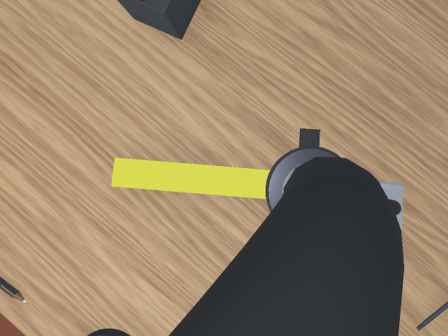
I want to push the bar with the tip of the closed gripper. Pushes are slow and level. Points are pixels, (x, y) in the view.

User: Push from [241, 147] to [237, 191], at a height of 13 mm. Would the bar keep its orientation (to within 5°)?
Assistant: No

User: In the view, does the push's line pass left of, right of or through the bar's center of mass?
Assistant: Right of it

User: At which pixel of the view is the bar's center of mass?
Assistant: [199, 178]

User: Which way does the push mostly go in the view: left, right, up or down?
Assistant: down
